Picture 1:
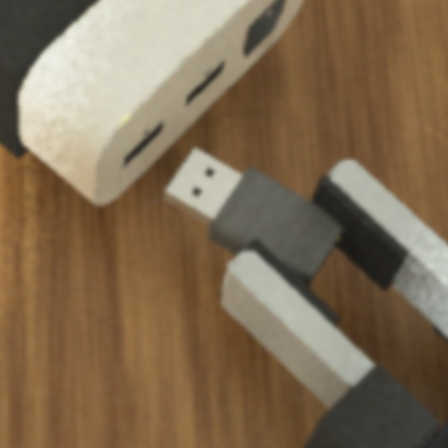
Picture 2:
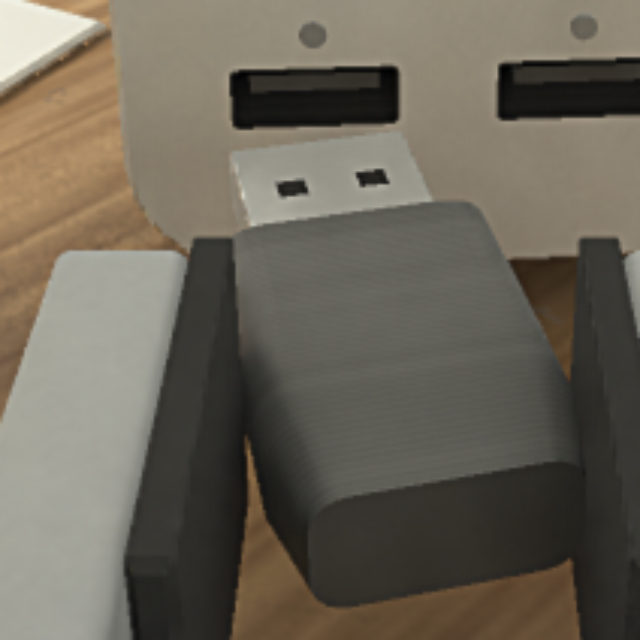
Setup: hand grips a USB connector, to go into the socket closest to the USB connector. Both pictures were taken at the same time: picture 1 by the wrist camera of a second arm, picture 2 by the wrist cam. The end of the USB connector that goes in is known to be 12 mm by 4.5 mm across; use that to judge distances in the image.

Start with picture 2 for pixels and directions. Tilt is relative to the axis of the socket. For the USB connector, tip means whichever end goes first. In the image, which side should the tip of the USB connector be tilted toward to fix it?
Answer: Right

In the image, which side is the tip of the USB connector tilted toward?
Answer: Left
